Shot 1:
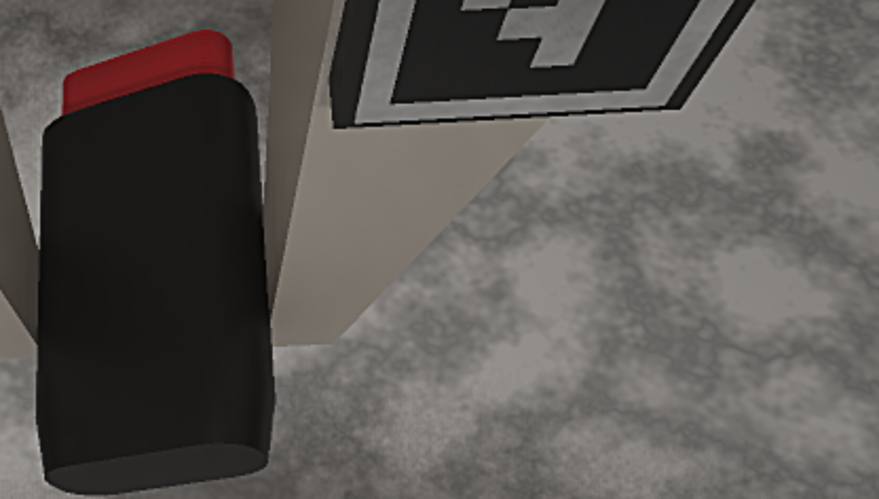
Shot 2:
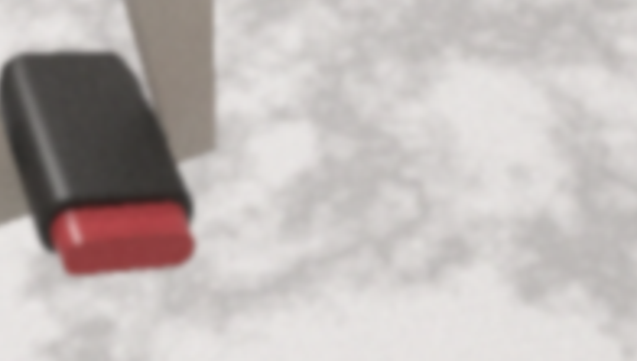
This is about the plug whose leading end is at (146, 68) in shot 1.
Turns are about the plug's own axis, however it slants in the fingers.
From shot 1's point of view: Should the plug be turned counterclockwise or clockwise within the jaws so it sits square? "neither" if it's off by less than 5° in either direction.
clockwise
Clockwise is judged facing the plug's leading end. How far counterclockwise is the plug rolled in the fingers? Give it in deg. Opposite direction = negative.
-20.0
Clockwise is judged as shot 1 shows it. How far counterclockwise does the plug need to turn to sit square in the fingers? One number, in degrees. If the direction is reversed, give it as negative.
-20.0
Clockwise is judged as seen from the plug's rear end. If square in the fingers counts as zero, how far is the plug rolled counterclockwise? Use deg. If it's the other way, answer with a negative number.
20.0
